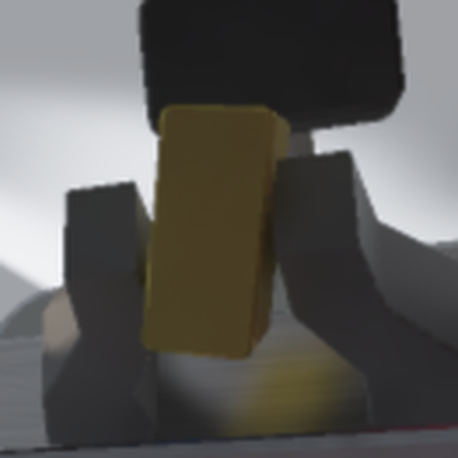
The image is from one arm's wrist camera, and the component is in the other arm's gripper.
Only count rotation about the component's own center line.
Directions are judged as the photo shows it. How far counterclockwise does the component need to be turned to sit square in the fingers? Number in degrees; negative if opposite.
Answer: 11
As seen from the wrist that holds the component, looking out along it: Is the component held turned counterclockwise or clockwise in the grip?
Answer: counterclockwise
